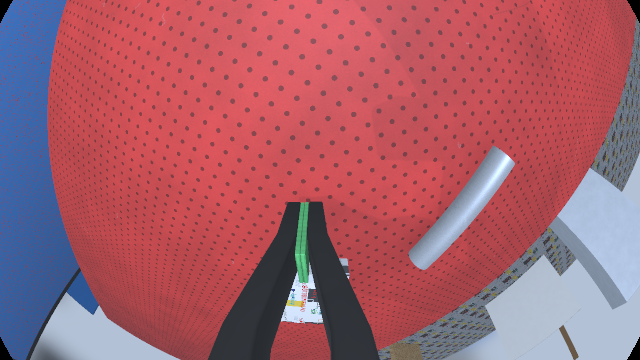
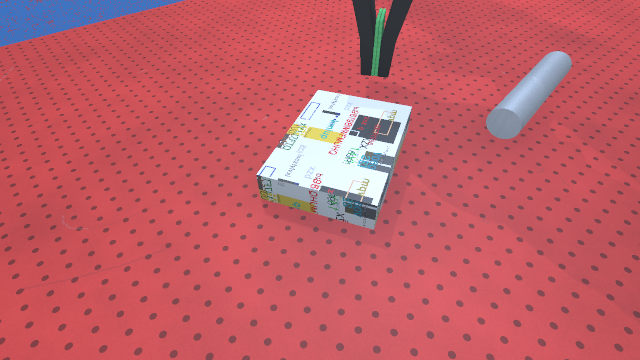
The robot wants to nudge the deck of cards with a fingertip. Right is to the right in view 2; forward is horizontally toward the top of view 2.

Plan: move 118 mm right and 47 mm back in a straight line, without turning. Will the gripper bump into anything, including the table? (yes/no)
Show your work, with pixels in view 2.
Path of the gripper's tip: (375, 69) to (576, 102)
Height above the table: 12 mm to 12 mm
After 76 mm, a finger hits the solid steel rod at (506, 97).
Answer: yes
